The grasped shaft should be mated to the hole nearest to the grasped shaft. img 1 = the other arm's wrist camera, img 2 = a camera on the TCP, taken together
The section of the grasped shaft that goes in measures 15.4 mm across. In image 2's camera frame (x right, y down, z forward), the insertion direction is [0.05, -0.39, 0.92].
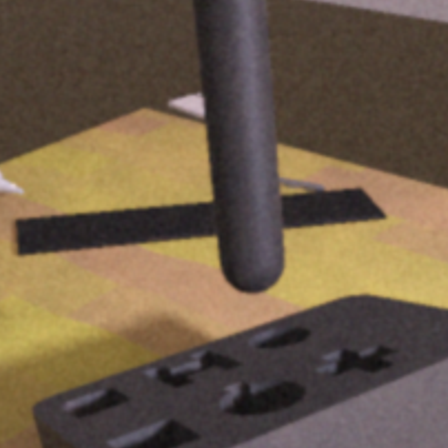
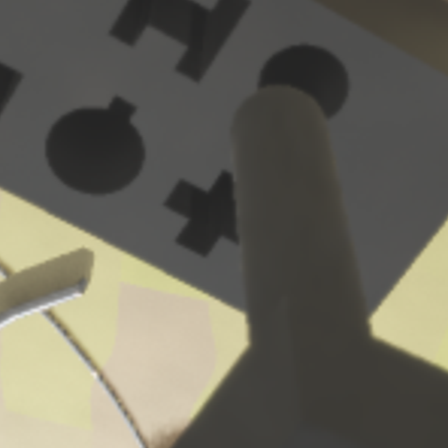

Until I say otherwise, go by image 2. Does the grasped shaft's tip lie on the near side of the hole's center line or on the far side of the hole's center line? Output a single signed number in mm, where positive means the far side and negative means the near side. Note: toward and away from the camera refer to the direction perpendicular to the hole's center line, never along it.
-2
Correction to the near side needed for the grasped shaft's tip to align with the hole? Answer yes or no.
No
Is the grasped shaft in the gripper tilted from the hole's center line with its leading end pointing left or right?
Left
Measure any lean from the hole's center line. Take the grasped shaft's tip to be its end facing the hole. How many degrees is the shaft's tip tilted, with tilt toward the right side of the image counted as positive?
-4°
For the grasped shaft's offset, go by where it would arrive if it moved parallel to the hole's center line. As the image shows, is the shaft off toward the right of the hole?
No
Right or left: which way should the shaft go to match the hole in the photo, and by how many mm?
Right, 5 mm
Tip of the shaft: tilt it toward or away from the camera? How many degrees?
Away, 3°
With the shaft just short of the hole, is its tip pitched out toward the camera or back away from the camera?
Out toward the camera
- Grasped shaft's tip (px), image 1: [255, 292]
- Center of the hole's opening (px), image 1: [279, 337]
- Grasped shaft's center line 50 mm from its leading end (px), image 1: [234, 65]
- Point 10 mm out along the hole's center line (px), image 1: [273, 298]
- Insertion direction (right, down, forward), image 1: [0.17, 0.92, 0.35]
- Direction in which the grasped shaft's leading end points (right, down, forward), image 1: [0.09, 0.94, 0.32]
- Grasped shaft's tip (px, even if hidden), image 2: [275, 110]
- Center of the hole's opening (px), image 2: [303, 86]
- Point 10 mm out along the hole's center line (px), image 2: [305, 112]
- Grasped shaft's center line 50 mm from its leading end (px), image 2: [305, 310]
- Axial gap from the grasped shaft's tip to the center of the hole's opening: 13 mm
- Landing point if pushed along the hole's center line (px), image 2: [274, 75]
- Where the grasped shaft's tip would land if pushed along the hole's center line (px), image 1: [263, 344]
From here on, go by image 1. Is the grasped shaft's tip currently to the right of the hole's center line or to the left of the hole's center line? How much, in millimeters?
Left, 4 mm
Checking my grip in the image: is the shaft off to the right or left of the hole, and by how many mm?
Left, 4 mm
